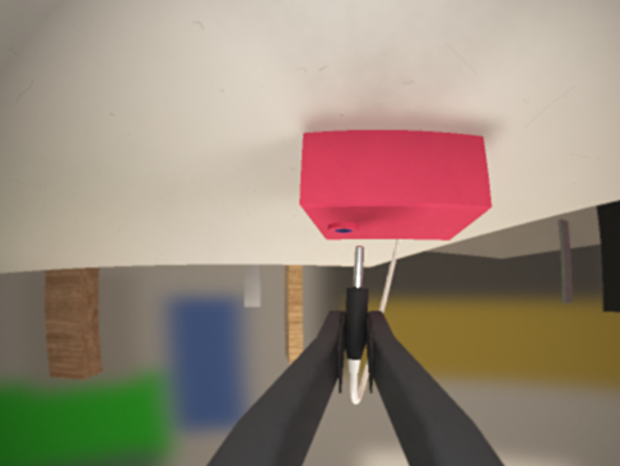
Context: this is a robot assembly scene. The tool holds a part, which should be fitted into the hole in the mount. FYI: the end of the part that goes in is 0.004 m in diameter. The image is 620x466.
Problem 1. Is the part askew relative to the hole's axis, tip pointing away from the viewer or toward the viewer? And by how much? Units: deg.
0°
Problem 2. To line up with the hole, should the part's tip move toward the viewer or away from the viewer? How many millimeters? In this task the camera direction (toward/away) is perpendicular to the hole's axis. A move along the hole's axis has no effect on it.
Can't tell exactly from this view: somewhere between 6.0 mm toward and 5.0 mm away. I'd look again from closer, or from another side.
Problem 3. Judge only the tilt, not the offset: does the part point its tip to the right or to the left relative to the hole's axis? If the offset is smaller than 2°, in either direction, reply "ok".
Right
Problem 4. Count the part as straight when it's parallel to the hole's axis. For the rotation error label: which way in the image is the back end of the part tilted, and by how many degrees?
Left, 3°
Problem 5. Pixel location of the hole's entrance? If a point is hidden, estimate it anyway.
[343, 230]
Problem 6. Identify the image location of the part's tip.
[359, 246]
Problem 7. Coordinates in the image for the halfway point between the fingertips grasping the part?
[355, 328]
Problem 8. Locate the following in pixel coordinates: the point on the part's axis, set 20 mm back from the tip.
[357, 293]
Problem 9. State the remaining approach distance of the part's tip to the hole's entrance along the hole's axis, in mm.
6.9 mm
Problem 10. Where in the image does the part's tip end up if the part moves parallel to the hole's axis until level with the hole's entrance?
[359, 230]
